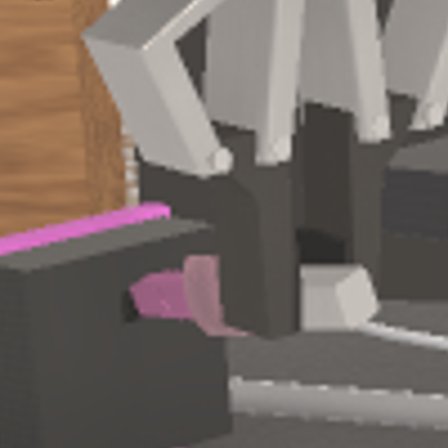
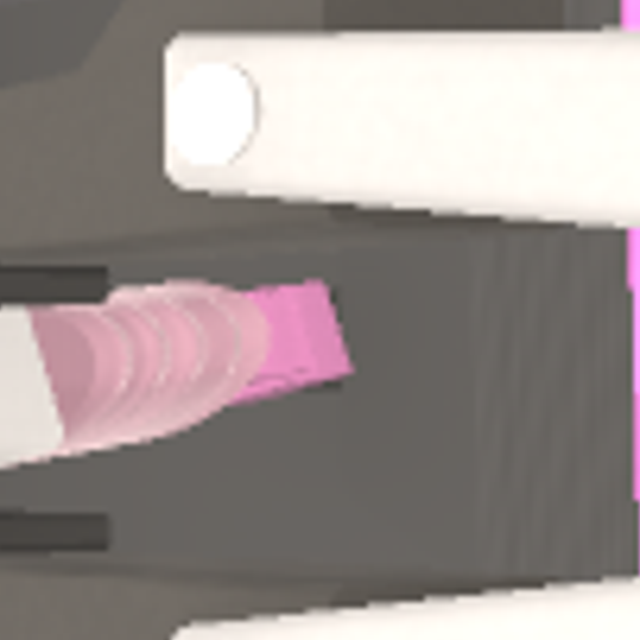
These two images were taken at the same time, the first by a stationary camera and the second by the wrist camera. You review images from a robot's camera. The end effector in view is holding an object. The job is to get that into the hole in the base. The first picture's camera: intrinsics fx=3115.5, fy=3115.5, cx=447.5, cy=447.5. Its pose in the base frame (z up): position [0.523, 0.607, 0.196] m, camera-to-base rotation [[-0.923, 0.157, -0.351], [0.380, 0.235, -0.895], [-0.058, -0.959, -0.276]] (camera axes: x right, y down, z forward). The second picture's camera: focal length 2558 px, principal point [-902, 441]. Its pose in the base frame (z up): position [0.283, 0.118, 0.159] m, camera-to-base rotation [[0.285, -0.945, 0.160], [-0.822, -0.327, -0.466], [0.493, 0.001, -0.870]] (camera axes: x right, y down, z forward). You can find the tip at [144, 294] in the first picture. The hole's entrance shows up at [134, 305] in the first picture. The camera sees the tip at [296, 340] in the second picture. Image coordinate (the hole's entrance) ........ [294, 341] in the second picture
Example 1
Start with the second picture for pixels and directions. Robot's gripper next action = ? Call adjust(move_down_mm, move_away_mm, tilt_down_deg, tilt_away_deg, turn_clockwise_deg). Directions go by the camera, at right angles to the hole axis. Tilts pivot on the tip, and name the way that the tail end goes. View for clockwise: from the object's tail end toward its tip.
adjust(0.0, 3.0, -3, 6, 14)

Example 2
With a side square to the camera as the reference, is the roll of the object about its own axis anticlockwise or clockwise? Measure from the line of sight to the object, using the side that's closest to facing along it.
anticlockwise

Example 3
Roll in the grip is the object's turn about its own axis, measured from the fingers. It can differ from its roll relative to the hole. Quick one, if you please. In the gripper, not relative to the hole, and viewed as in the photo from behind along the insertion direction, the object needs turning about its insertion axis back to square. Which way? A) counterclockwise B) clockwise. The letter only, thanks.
B

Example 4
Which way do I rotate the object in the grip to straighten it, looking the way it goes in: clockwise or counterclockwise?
clockwise

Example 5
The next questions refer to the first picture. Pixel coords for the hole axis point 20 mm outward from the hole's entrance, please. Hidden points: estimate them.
[193, 317]

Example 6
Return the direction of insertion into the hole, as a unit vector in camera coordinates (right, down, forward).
[-0.70, -0.16, 0.70]

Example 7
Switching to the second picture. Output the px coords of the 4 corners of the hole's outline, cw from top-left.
[249, 294], [337, 289], [341, 388], [253, 390]

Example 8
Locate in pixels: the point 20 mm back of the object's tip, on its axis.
[129, 366]

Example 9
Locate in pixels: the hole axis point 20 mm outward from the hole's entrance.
[105, 351]

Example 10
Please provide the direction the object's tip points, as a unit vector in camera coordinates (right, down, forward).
[0.81, -0.11, 0.58]

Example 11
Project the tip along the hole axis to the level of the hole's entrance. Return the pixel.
[333, 338]

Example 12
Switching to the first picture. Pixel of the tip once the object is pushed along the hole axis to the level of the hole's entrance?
[132, 292]
